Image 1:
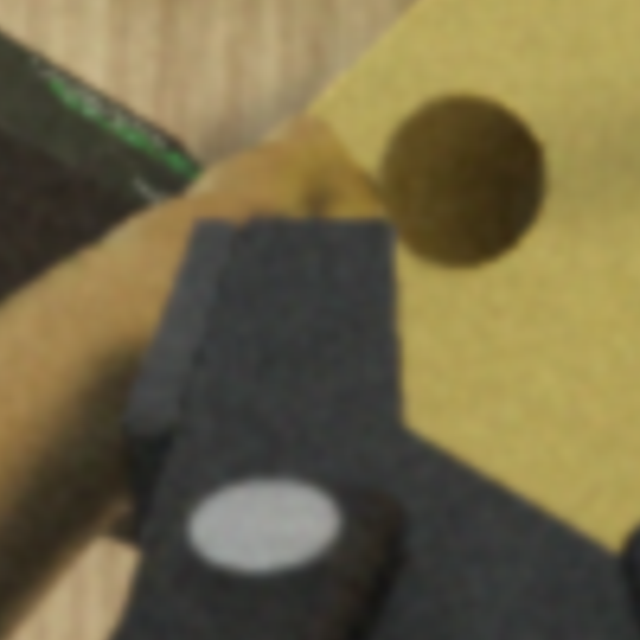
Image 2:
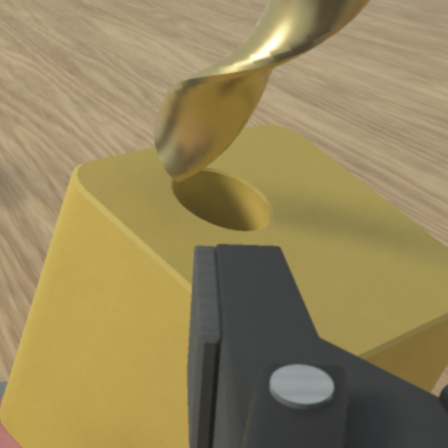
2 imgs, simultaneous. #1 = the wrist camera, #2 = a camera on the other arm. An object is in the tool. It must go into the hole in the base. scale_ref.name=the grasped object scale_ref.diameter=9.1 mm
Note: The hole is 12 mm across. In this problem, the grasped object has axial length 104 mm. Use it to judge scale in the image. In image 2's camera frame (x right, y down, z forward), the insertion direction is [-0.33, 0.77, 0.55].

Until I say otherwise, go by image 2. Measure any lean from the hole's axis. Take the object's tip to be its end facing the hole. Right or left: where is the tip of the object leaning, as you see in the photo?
left
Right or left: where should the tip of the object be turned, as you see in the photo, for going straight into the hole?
right
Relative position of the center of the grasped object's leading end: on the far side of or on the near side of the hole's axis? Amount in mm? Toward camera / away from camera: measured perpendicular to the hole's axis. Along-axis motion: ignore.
1.7 mm to the near side
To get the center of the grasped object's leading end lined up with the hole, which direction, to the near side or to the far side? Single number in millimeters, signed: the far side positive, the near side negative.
+1.7
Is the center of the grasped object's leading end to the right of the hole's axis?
no
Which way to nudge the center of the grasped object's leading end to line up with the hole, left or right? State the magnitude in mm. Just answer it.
7.5 mm right
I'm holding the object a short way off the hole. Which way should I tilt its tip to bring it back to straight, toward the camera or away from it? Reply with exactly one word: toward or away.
toward
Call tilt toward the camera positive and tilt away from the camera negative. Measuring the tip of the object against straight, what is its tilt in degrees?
-11°
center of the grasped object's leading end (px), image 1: [327, 174]
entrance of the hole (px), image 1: [461, 181]
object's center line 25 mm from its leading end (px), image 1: [262, 230]
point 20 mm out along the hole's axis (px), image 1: [339, 141]
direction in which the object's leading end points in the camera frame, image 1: [-0.07, -0.18, 0.98]
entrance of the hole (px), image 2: [222, 198]
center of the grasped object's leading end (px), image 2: [170, 149]
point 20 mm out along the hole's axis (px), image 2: [283, 46]
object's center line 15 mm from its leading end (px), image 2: [247, 65]
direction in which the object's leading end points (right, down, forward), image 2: [-0.57, 0.51, 0.65]
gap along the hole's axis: 4.4 mm
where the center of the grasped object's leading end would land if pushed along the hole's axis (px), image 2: [158, 181]
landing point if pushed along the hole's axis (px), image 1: [354, 182]
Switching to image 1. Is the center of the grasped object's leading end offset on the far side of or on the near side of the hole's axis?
far side
